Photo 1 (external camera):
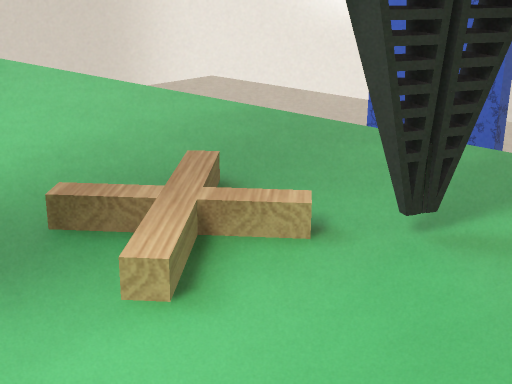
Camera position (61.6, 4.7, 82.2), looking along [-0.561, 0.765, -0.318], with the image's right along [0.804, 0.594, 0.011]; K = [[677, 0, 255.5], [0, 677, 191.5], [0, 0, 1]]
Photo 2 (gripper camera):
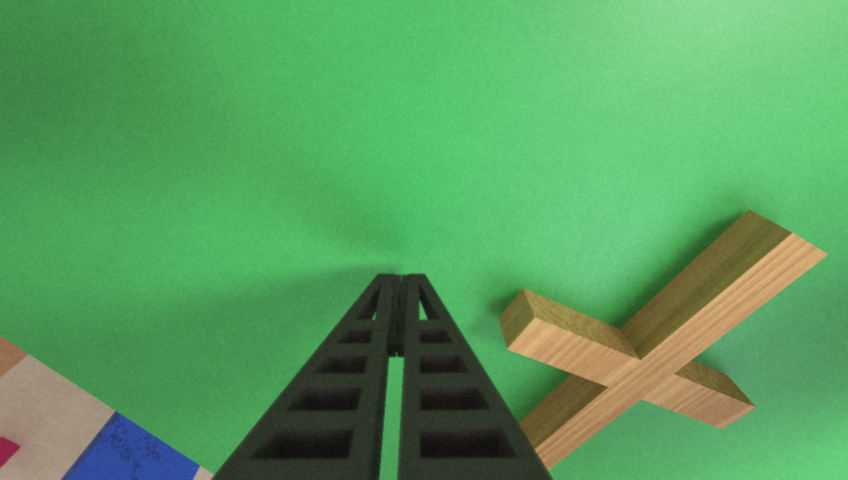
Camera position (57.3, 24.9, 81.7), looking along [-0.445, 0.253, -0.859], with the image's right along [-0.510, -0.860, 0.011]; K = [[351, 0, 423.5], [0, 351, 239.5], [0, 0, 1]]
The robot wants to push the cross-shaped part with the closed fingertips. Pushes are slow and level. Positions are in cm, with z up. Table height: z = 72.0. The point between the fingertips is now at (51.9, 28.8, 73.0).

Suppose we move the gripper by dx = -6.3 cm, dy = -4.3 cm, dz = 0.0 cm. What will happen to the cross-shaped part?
It slides along with almost no turn.
